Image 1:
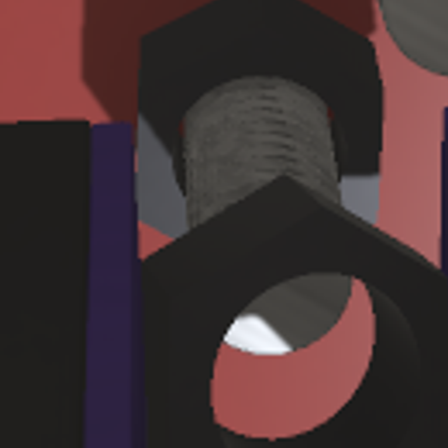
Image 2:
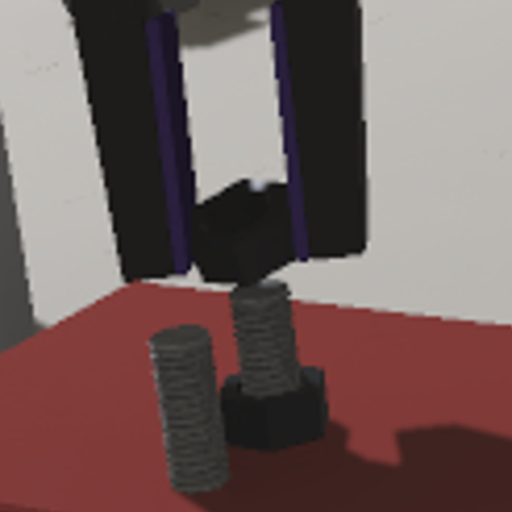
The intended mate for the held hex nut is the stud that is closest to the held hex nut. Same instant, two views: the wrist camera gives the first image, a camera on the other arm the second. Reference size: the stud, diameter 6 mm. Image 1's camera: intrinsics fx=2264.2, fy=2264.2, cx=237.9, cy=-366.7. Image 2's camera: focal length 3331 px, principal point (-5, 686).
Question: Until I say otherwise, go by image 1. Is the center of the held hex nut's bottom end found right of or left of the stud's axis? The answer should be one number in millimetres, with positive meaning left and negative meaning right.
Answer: 0.0
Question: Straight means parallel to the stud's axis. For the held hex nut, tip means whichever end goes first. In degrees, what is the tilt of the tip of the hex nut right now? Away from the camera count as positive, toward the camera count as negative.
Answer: +14.1°
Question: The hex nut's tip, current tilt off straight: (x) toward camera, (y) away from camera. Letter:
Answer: y
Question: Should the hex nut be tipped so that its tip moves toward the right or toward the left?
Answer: Its tip should move toward the right.
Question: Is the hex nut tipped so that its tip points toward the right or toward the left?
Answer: Its tip points toward the left.
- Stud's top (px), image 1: (271, 284)
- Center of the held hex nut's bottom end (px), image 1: (277, 336)
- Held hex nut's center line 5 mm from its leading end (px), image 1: (316, 381)
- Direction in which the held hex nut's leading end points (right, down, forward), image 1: [-0.23, 0.01, 0.97]
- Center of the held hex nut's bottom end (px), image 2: (254, 255)
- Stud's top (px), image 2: (259, 289)
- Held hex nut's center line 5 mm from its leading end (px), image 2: (236, 213)
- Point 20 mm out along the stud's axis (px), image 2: (232, 85)
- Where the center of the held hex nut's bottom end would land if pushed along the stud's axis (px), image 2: (258, 289)
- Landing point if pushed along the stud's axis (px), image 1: (272, 282)
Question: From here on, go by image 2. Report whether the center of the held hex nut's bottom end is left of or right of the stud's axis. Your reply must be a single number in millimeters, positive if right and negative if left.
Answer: 0.0
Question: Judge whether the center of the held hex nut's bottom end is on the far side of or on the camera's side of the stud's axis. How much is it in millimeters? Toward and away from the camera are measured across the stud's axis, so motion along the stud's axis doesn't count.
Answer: 0.1 mm to the camera's side
